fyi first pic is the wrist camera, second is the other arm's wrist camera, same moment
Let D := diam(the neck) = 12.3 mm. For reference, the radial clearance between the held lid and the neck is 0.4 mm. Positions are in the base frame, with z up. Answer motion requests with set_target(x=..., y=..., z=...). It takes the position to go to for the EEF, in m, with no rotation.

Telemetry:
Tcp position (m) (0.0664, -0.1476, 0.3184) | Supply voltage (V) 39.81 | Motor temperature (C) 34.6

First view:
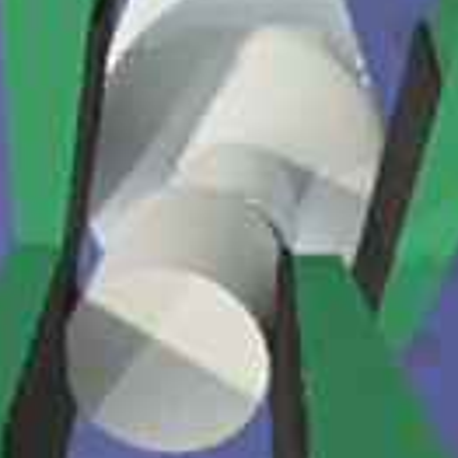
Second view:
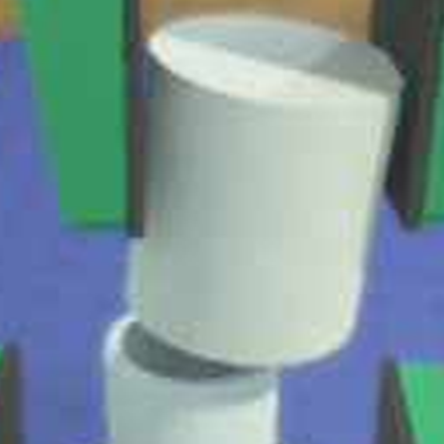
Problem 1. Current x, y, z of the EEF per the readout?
(0.0664, -0.1476, 0.3184)
